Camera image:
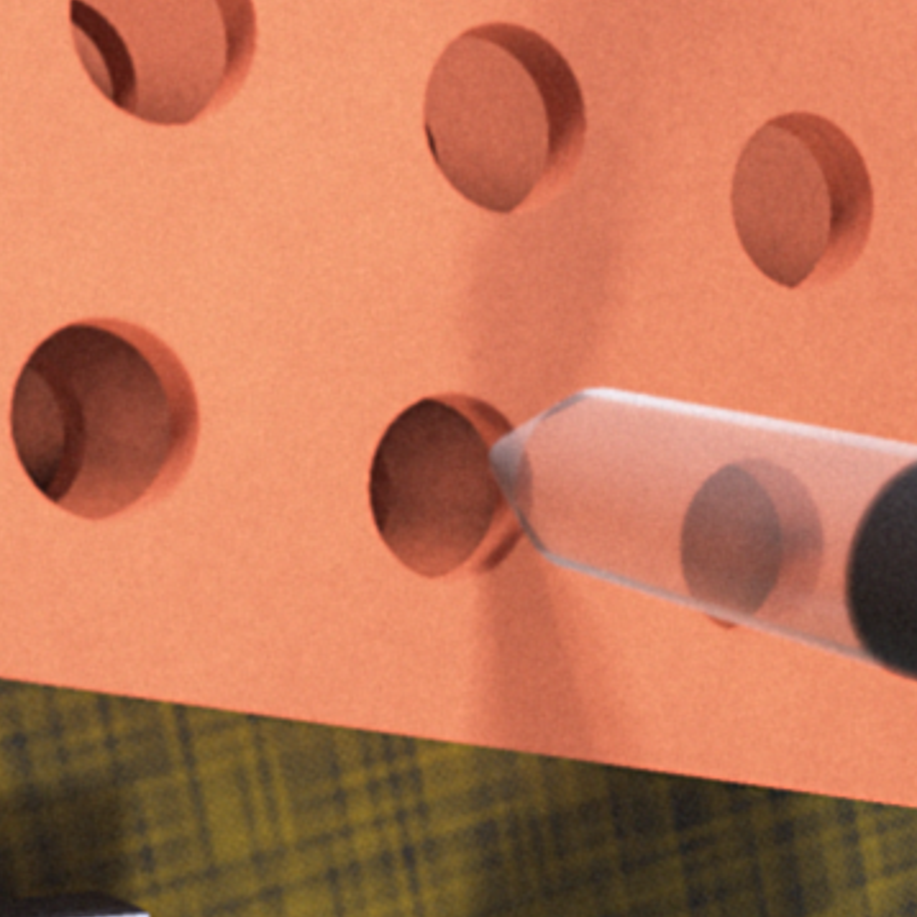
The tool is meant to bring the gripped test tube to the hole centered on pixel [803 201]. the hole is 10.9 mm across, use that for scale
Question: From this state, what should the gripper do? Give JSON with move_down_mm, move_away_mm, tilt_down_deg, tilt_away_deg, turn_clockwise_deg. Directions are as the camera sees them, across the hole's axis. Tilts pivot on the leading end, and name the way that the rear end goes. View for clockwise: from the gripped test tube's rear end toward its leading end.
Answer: {"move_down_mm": -12.5, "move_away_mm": 24.2, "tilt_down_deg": -9, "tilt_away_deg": 1, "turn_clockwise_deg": 0}
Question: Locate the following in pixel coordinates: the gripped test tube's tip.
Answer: [507, 458]
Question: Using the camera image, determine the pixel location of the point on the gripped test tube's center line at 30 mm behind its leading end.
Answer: [850, 545]
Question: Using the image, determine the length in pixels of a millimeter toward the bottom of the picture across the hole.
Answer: 16.4
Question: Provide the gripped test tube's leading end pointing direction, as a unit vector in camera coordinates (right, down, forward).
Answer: [-0.42, -0.22, 0.88]
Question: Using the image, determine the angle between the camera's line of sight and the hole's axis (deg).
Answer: 38.9 degrees
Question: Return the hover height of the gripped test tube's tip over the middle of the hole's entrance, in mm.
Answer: 1.3 mm
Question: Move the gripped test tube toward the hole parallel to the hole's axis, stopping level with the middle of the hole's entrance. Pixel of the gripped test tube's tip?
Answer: [495, 459]
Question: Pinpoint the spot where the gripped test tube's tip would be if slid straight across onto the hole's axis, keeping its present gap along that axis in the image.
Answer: [817, 198]
